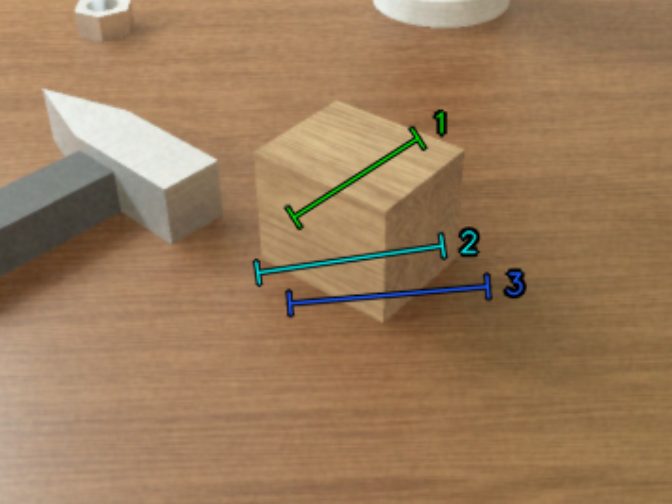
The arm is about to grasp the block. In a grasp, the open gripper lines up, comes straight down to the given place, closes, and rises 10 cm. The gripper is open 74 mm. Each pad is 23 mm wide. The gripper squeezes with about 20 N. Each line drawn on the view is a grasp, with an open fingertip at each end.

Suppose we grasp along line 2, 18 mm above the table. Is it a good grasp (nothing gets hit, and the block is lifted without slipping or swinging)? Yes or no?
No
